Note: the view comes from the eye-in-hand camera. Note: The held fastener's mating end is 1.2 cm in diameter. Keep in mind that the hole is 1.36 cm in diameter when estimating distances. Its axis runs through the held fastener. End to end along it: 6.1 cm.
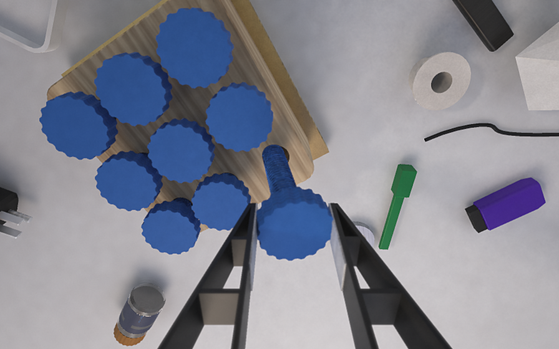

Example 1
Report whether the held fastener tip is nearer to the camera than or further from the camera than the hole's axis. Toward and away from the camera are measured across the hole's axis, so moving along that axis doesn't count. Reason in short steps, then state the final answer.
Tip at (272, 154), hole at (276, 157)
Gap along the axis ≈ 3.1 mm
Pushed straight in, it lands at (272, 151)
Its miss has a component of 5.6 px nearer to the camera
Scale that way ≈ 1.73 px/mm
Offset = 5.6 / 1.73 = 3.2 mm
Answer: Nearer
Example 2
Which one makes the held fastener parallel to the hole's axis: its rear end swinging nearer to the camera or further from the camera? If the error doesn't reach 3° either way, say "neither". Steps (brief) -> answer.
Tip at (272, 154)
50 mm back along its center line: (290, 213)
If it were straight, that would be at (270, 204)
The difference has a component of 9.6 px further from the camera
At about 2.15 px/mm, that's 9.6 / 2.15 = 4.5 mm
Its rear end leans asin(4.5 / 50) = 5° that way, so its tip points nearer to the camera
Answer: Nearer
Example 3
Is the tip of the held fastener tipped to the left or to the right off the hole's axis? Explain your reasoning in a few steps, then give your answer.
Tip at (272, 154)
50 mm back along its center line: (290, 213)
If it were straight, that would be at (270, 204)
The difference has a component of 20.0 px to the right
At about 2.55 px/mm, that's 20.0 / 2.55 = 7.8 mm
Its rear end leans asin(7.8 / 50) = 9° that way, so its tip points to the left
Answer: Left
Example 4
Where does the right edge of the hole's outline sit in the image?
(289, 157)
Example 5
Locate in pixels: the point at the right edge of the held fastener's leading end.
(283, 153)
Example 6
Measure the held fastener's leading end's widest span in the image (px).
22 px
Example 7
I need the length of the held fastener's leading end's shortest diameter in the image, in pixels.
19 px
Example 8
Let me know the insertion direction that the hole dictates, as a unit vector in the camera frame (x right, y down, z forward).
[0.00, -0.48, 0.88]
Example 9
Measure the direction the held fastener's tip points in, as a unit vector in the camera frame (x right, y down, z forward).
[-0.15, -0.56, 0.82]
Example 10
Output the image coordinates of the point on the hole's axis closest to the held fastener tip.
(276, 159)
